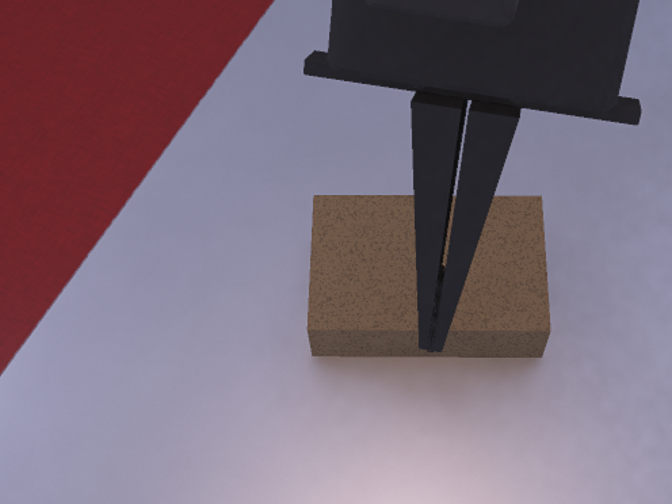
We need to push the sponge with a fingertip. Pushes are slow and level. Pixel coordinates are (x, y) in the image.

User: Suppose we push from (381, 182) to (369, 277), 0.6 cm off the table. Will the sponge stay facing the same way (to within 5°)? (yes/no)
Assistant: no

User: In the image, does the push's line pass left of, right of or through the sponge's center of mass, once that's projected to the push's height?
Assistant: Left of it

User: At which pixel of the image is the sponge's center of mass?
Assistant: (427, 276)

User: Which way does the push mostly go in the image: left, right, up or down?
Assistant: down
